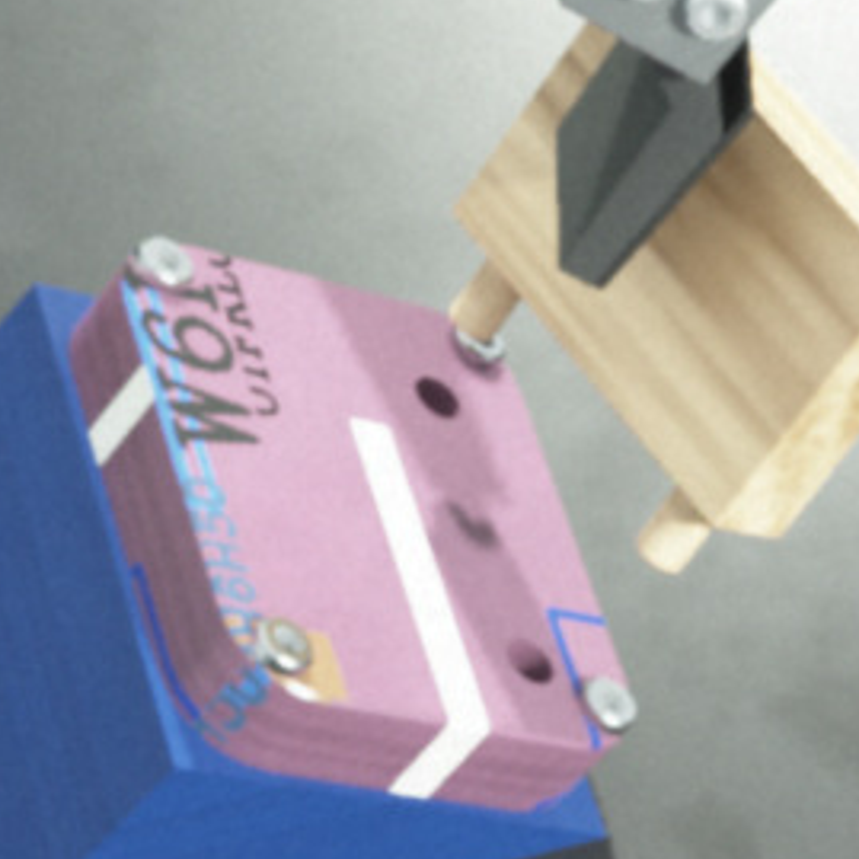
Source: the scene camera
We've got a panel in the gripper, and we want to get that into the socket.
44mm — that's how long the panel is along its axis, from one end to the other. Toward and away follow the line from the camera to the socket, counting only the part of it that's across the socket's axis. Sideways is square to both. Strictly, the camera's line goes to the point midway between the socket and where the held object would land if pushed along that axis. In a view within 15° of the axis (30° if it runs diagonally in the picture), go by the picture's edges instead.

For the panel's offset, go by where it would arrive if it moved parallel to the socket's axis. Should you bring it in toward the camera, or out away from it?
Out away from it
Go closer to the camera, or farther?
Farther.
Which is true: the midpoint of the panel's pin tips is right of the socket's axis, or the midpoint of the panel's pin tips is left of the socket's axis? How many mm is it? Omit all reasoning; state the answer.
0 mm
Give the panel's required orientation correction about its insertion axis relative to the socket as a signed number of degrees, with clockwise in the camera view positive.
11°
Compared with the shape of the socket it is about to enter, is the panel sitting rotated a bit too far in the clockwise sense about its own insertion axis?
No
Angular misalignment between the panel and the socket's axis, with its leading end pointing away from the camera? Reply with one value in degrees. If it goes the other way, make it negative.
-12
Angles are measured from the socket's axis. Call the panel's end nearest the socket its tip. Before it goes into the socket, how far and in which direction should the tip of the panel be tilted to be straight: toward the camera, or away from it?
12° away from the camera
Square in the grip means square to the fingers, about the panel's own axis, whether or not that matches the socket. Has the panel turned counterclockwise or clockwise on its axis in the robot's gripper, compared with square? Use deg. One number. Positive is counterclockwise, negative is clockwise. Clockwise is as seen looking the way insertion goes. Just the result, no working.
31
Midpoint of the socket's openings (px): (483, 527)
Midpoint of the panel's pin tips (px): (559, 441)
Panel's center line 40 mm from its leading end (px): (777, 148)
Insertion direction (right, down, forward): [-0.58, 0.59, 0.56]
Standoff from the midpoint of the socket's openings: 17 mm
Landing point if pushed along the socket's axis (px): (471, 539)
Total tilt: 13°
